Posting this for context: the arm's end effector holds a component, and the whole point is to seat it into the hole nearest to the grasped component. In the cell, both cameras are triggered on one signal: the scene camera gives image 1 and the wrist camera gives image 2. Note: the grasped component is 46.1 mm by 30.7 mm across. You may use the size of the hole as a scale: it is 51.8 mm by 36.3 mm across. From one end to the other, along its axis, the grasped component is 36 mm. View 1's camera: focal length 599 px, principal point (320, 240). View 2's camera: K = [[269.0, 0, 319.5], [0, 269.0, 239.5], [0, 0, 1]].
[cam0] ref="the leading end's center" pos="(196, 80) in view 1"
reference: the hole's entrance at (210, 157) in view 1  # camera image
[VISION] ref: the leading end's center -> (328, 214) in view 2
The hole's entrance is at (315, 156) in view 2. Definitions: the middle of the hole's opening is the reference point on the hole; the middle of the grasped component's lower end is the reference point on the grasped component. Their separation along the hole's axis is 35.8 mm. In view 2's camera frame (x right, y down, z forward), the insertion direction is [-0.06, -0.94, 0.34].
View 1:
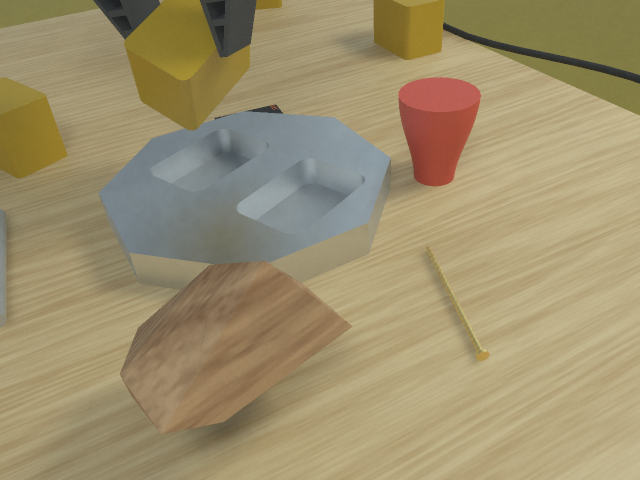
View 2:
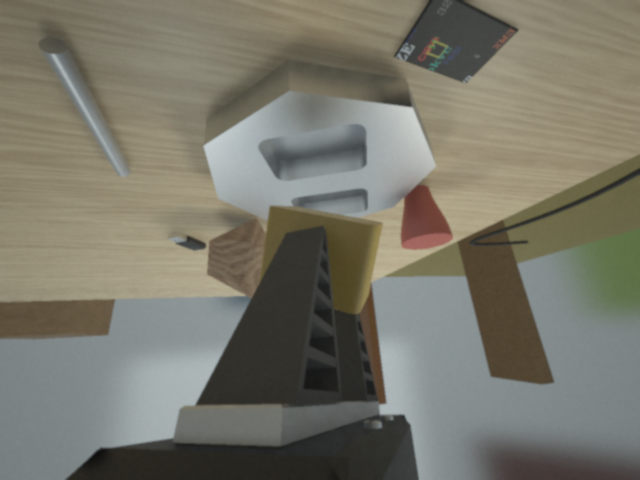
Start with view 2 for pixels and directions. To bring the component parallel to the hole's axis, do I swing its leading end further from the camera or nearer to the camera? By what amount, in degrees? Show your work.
If it were straight, the component would be seen about 65° from end-on
It's seen about 93° from end-on
Its rear end leans 93 - 65 = 28° further from the camera, so its leading end points nearer to the camera
So: 28° further
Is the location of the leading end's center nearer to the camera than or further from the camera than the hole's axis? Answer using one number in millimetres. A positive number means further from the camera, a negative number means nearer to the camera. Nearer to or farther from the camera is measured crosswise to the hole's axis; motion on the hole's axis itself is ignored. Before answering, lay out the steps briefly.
View 2: leading end at (328, 214), hole at (315, 156)
View 1: leading end at (196, 80), hole at (210, 157)
Let g be the gap along the axis, d the offset away from view 2's camera, and s the offset to the right in view 2
s ≈ 4.2 mm
In view 2 it looks 25.0 mm out along the axis: 0.8 g + 0.6 d - 0.01 s = 25.0
In view 1 it looks 34.9 mm out along the axis: 0.88 g - 0.42 d + 0.25 s = 34.9
Solving: g = 35.7 mm, d = -5.8 mm
So: -5.8
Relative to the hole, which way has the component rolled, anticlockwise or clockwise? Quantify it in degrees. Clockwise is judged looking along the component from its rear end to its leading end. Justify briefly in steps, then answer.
Across its leading end, its midline runs from (282, 205) to (380, 223)
Matched to the hole, that would run from (280, 205) to (380, 223)
So it's rolled about 7° anticlockwise
So: 7° anticlockwise
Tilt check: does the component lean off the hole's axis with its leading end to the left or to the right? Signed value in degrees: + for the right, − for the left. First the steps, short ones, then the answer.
Leading end at (328, 214)
10 mm back along its center line: (325, 236)
If it were straight, that would be at (330, 235)
The difference has a component of 5.3 px to the left
At about 2.26 px/mm, that's 5.3 / 2.26 = 2.3 mm
Its rear end leans asin(2.3 / 10) = 13° that way, so its leading end points to the right
So: 13
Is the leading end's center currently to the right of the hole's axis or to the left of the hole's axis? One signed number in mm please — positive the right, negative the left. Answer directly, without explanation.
4.2
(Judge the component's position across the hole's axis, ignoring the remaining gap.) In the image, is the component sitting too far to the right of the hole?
Yes
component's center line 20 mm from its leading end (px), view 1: (192, 51)
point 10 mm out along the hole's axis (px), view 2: (317, 173)
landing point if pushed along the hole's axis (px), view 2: (323, 148)
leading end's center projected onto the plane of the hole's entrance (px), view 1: (210, 150)
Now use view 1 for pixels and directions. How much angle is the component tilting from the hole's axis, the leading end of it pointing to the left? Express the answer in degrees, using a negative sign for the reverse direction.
2
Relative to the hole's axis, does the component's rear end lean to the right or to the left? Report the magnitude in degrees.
2° right
